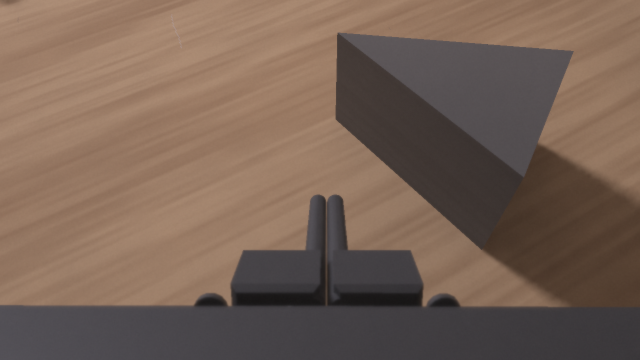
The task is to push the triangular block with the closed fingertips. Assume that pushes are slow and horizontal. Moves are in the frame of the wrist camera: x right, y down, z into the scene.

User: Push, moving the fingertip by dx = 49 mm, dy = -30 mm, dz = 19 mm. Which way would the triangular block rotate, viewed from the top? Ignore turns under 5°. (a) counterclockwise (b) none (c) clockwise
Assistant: a
